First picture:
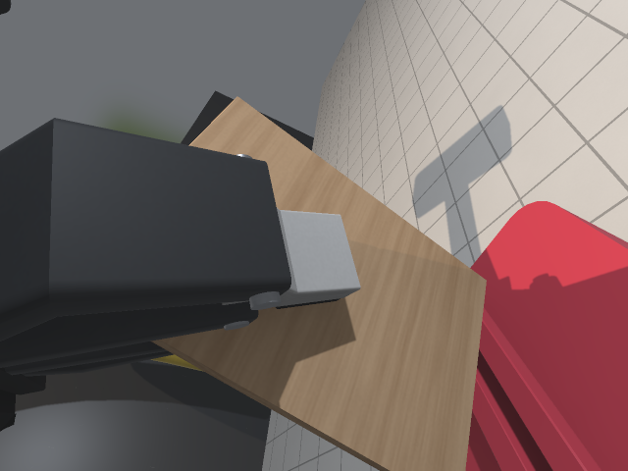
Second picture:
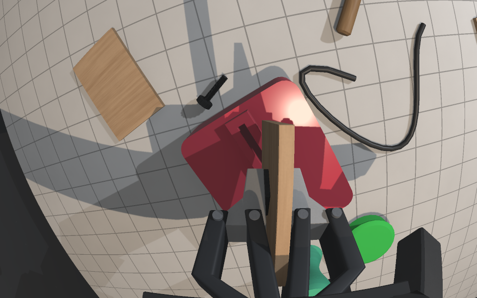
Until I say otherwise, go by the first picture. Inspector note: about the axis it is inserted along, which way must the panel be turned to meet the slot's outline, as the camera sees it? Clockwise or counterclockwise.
counterclockwise

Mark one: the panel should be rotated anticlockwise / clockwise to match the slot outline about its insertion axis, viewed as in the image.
anticlockwise

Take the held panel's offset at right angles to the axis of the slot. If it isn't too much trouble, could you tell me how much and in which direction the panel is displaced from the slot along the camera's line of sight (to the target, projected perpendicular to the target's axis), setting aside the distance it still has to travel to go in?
0.8 mm toward the camera

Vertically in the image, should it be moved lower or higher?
Lower

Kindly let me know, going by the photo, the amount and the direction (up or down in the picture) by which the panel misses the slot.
Up, 1.2 mm

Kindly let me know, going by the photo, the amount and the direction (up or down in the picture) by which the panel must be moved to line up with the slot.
Down, 1.2 mm

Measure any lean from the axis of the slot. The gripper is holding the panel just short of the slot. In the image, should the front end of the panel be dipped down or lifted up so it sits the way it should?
up
